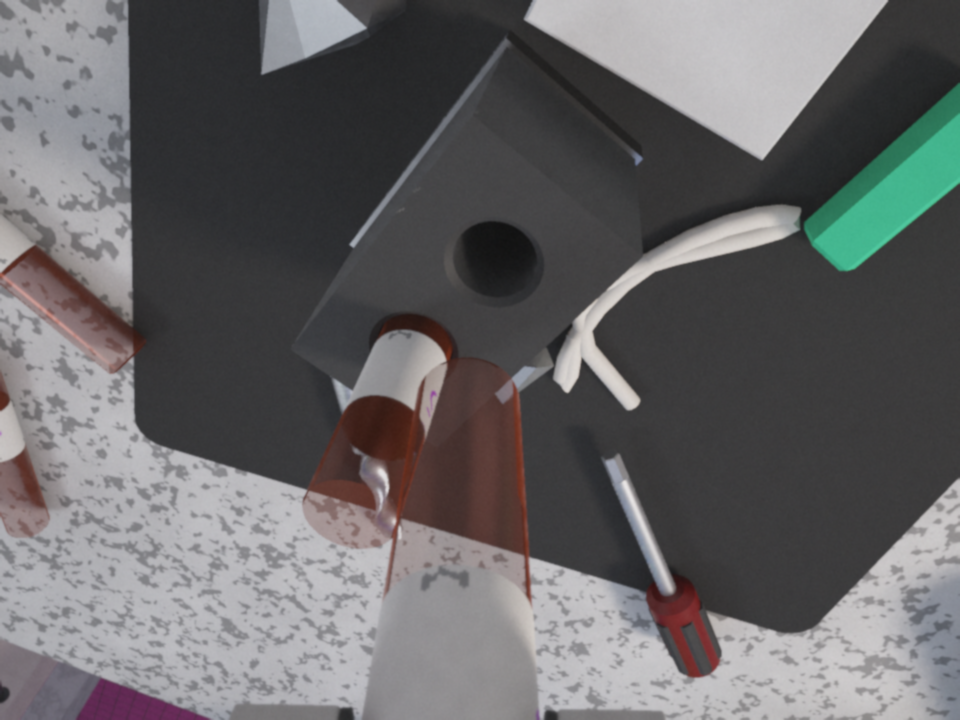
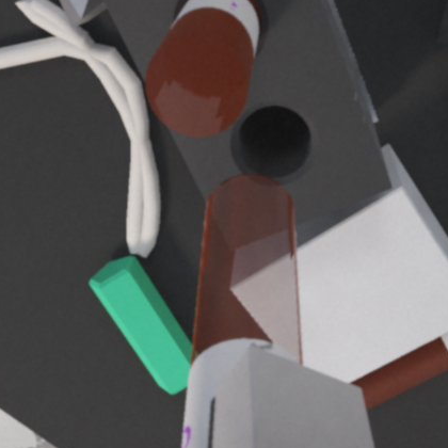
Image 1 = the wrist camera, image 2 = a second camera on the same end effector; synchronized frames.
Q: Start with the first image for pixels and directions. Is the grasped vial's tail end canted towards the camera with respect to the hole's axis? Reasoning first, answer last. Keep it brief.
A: Tip at [468, 399]
50 mm back along its center line: [453, 676]
If it were straight, that would be at [390, 704]
The difference has a component of 36.3 px towards the camera
At about 5.5 px/mm, that's 36.3 / 5.5 = 6.6 mm
Its tail end leans asin(6.6 / 50) = 8° that way, so its tip points away from the camera
Answer: yes
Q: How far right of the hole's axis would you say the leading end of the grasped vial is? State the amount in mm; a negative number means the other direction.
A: 1.7
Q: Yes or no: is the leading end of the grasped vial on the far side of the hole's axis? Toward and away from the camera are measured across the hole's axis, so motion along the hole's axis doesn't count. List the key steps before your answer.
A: The first image: tip at [468, 399], hole at [493, 263]
The second image: tip at [250, 209], hole at [274, 144]
Let g be the gap along the axis, d the offset away from the first image's camera, and s the offset to the right in the first image
s ≈ 1.7 mm
In the first image it looks 21.1 mm out along the axis: 0.48 g + 0.88 d - 0.01 s = 21.1
In the second image it looks 11.7 mm out along the axis: 0.33 g - 0.58 d + 0.74 s = 11.7
Solving: g = 37.7 mm, d = 3.4 mm
Answer: yes
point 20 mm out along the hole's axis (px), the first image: [478, 317]
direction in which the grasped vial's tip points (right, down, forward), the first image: [0.01, -0.49, 0.87]
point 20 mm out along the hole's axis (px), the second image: [272, 177]
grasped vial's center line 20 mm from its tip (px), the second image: [248, 277]
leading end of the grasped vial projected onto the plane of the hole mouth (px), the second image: [257, 140]
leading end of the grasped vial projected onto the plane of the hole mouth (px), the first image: [498, 280]
